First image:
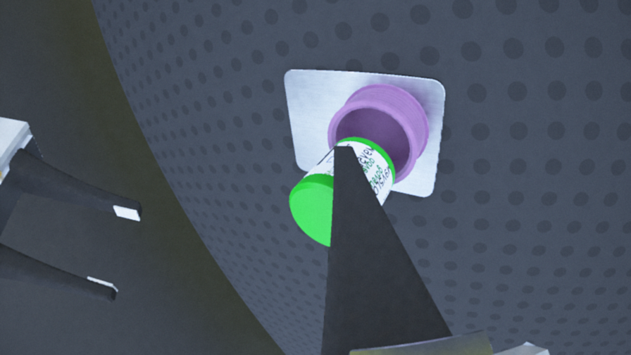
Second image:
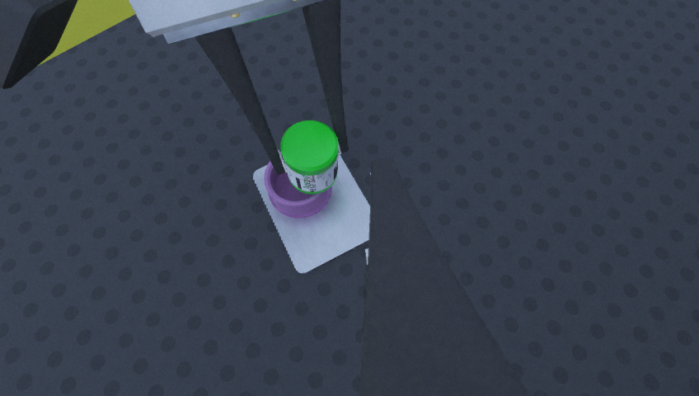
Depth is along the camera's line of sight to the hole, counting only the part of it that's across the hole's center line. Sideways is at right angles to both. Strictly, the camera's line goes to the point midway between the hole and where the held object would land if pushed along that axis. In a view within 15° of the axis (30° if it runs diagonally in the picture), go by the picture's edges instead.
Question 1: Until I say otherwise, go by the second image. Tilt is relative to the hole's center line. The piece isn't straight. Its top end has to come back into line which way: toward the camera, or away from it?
away
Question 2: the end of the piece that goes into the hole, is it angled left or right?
left
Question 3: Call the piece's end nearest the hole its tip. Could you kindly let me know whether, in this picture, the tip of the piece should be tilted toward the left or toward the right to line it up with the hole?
The tip should be tilted toward the right.
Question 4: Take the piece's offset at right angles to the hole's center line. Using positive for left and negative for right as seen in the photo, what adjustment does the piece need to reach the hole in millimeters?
+14.2 mm
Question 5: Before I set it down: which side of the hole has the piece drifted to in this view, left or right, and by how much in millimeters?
Right, 14.2 millimeters
